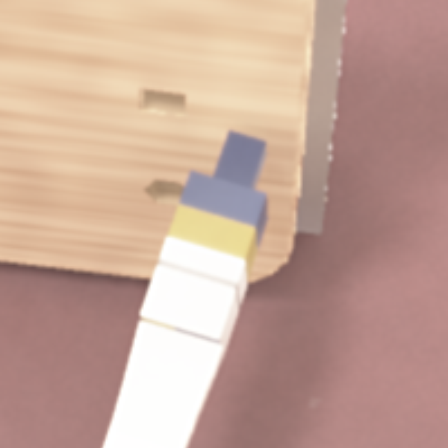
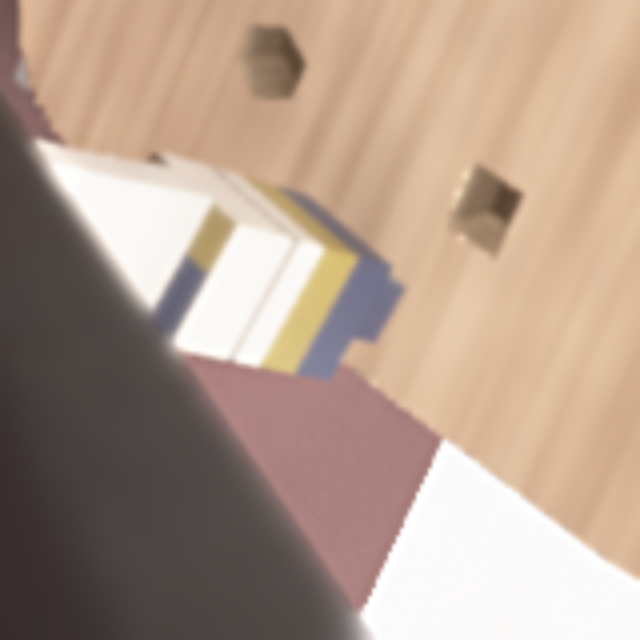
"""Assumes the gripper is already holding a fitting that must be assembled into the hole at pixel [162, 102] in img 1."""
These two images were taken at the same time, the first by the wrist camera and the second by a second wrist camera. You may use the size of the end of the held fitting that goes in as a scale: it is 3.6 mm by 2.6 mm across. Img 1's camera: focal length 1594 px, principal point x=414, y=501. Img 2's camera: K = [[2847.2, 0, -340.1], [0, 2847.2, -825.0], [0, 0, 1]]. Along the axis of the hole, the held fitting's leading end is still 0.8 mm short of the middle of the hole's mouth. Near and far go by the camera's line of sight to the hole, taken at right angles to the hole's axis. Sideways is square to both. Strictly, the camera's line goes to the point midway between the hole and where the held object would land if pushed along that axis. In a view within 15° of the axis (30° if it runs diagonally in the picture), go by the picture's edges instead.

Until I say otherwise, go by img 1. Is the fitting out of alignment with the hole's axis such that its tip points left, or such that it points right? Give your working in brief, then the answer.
Tip at x=248, y=141
20 mm back along its center line: x=179, y=346
If it were straight, that would be at x=221, y=336
The difference has a component of 39.4 px left
At about 11.73 px/mm, that's 39.4 / 11.73 = 3.4 mm
Its tail end leans asin(3.4 / 20) = 10° that way, so its tip points right
So: Right

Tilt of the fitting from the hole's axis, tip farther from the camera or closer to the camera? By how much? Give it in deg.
Closer, 14°

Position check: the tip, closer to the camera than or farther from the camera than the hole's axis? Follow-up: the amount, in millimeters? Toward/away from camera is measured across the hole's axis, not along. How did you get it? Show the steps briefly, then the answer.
Img 1: tip at x=248, y=141, hole at x=162, y=102
Img 2: tip at x=375, y=301, hole at x=484, y=210
Let g be the gap along the axis, d the offset away from img 1's camera, and s the offset to the right in img 1
s ≈ 7.9 mm
In img 1 it looks 1.8 mm out along the axis: 0.81 g + 0.59 d - 0.02 s = 1.8
In img 2 it looks 2.7 mm across the axis (down is positive): -0.82 d + 0.58 s = 2.7
Solving: g = 0.7 mm, d = 2.3 mm
So: Farther, 2.3 mm

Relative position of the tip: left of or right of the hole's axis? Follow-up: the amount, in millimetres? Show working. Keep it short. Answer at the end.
Tip at x=248, y=141, hole at x=162, y=102
Gap along the axis ≈ 0.8 mm
Pushed straight in, it lands at x=249, y=134
Its miss has a component of 90.3 px right
Scale that way ≈ 11.4 px/mm
Offset = 90.3 / 11.4 = 7.9 mm
So: Right, 7.9 mm
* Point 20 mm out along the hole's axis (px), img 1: x=130, y=299
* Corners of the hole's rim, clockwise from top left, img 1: x=139, y=88, x=185, y=94, x=185, y=115, x=141, y=110
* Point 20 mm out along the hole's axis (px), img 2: x=301, y=268
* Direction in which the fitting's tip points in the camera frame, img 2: [0.71, 0.38, 0.59]
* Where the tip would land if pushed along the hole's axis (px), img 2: x=381, y=298
